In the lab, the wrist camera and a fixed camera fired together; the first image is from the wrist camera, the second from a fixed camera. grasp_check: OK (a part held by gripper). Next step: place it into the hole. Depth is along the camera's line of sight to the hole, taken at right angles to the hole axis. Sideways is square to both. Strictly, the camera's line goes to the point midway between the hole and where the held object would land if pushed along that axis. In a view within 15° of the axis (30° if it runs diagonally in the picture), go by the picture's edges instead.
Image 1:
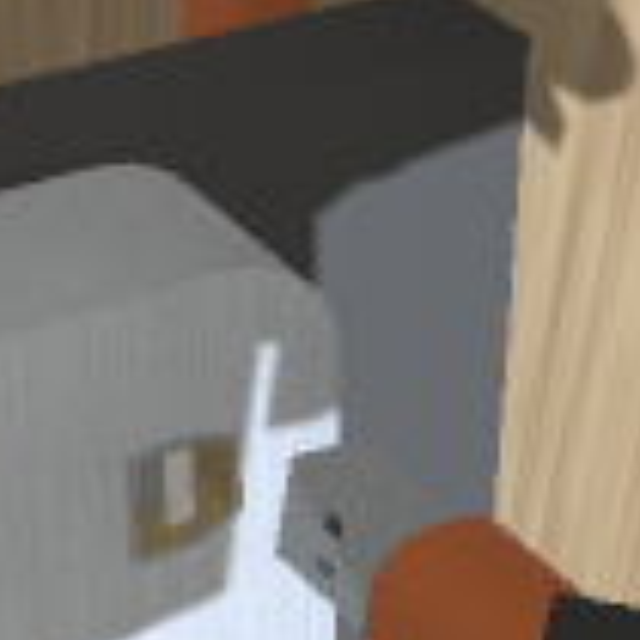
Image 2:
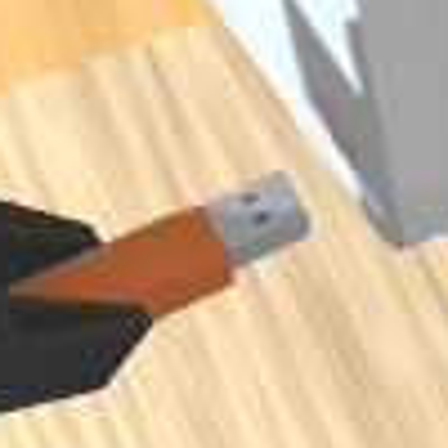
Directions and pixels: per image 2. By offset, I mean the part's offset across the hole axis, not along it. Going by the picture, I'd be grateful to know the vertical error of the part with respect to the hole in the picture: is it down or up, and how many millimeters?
Down, 6.4 mm
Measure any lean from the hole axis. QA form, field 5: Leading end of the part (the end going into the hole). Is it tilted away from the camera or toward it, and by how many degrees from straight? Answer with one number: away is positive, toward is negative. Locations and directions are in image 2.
-2.4°
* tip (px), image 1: [324, 491]
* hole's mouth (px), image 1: [185, 492]
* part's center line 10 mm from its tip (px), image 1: [411, 568]
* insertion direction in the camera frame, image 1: [-0.64, -0.52, 0.57]
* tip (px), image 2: [297, 205]
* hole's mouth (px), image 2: [339, 133]
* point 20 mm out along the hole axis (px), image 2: [203, 194]
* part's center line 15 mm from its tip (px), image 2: [195, 252]
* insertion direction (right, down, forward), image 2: [0.83, -0.44, 0.34]
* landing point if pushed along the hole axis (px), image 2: [357, 179]
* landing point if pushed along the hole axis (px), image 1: [255, 428]
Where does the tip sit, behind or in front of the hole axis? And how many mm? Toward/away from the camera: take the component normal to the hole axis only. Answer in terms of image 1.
0.5 mm behind
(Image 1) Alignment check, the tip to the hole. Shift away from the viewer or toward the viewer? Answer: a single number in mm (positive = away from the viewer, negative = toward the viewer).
-0.5
